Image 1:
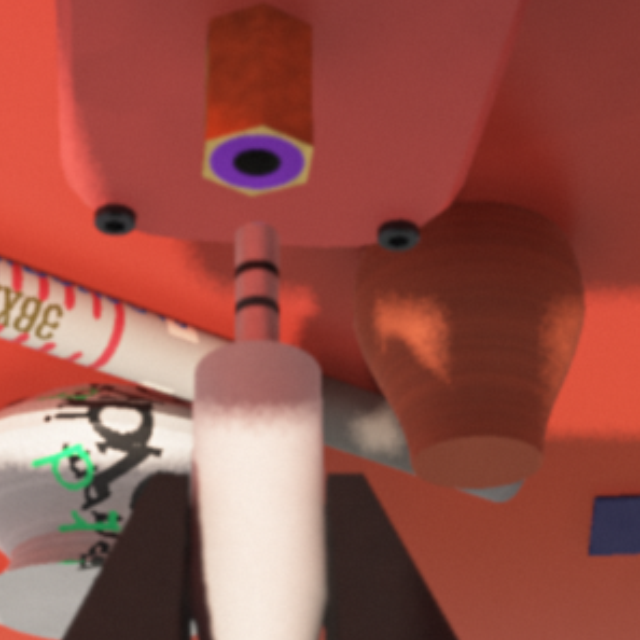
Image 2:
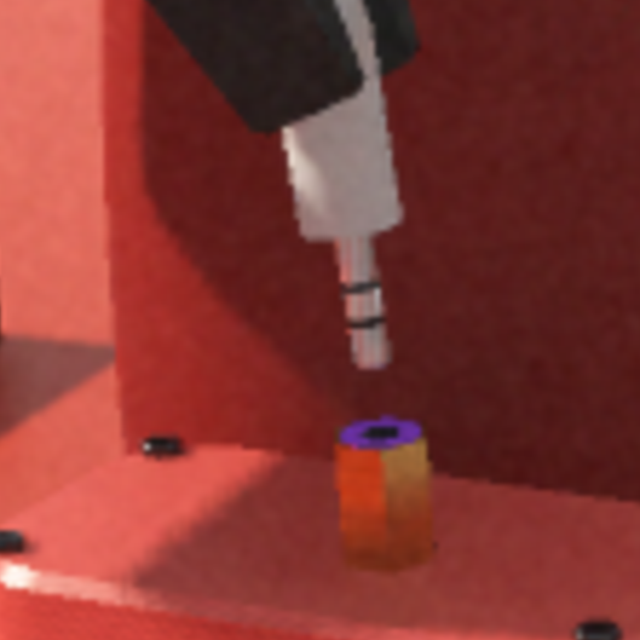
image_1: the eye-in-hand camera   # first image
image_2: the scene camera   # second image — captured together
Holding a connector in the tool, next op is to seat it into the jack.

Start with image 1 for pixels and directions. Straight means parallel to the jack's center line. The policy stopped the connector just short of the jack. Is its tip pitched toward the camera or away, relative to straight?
Its tip is pitched away from the camera.
